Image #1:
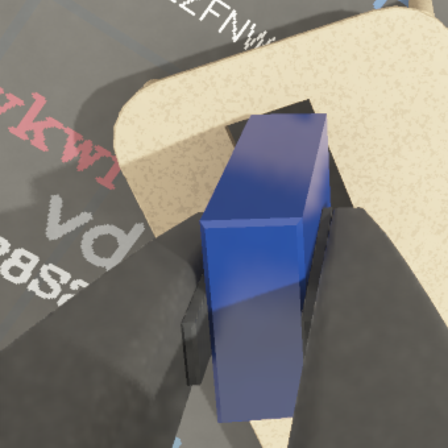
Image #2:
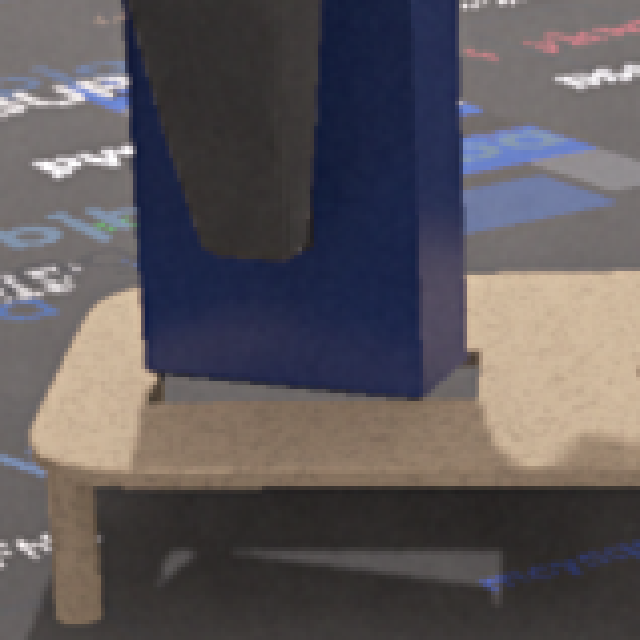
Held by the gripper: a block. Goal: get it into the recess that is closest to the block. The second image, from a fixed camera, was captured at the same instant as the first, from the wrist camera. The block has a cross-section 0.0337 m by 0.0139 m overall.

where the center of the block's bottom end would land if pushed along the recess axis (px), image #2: x=305, y=379
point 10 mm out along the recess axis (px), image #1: x=296, y=217
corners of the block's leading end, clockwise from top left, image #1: x=256, y=117, x=323, y=115, x=329, y=265, x=266, y=268
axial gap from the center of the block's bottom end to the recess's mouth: 1.1 mm
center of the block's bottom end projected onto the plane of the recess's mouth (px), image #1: x=294, y=191
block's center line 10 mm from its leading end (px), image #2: x=301, y=285
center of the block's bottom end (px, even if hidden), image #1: x=293, y=193
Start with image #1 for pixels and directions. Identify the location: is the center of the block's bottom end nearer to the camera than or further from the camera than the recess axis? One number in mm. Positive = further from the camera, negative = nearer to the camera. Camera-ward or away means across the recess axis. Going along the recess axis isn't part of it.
-0.3
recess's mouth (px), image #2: x=316, y=376
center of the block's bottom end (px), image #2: x=305, y=370
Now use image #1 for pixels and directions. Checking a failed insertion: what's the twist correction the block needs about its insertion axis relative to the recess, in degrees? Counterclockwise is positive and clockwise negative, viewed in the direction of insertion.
19°
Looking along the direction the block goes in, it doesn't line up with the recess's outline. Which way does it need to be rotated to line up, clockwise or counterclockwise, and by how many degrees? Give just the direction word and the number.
counterclockwise 19
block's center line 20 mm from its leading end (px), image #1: x=280, y=243
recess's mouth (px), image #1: x=302, y=194
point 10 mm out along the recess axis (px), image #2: x=313, y=291
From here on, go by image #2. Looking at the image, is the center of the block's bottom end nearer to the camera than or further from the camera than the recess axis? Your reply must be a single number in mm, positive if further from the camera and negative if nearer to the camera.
-1.0
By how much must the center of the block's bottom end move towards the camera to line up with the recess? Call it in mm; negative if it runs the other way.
-1.0
